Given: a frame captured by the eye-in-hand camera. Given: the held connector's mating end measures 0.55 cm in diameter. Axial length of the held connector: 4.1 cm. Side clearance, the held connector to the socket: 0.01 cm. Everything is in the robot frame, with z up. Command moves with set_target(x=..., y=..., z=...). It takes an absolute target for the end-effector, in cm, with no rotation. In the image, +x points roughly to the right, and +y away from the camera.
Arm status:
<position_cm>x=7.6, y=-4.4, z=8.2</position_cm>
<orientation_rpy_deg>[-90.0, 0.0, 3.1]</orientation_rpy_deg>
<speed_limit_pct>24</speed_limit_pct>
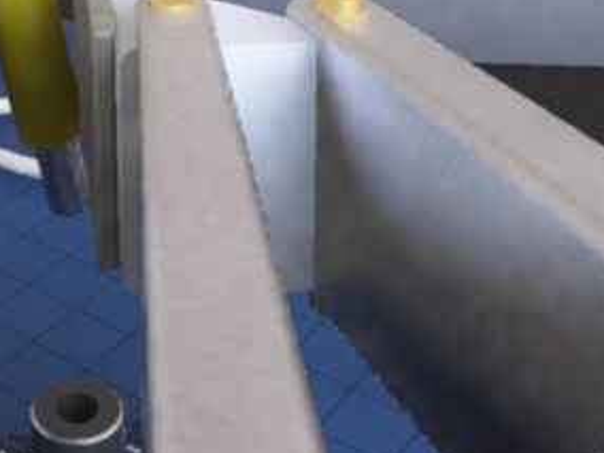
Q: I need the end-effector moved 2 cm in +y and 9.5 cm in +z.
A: set_target(x=7.6, y=-2.4, z=17.7)
